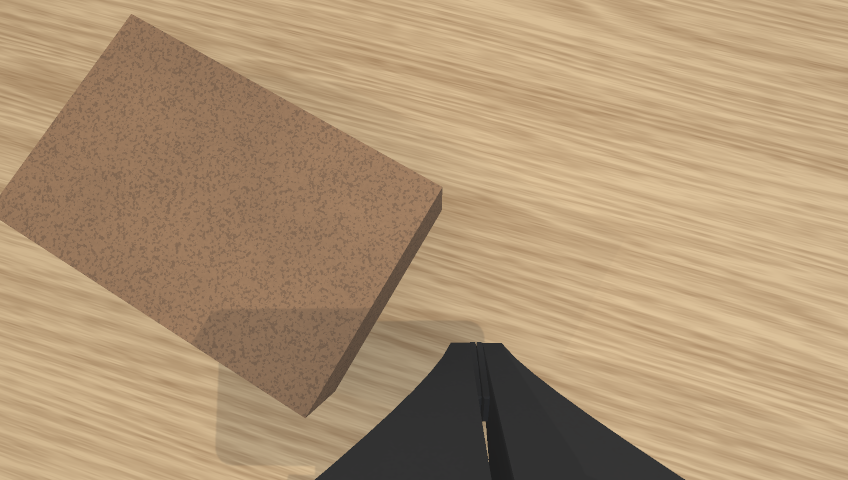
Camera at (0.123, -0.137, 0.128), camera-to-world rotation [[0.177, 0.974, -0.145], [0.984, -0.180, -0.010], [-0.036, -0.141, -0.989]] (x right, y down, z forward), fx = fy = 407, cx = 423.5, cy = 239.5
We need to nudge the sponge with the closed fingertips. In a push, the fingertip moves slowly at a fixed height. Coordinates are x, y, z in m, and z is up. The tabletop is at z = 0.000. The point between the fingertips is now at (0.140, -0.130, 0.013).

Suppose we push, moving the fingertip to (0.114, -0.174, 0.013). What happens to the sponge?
It slides, and turns clockwise by about 10° (seen from above).

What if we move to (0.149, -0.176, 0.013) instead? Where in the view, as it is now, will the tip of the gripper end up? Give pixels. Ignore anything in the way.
(315, 418)
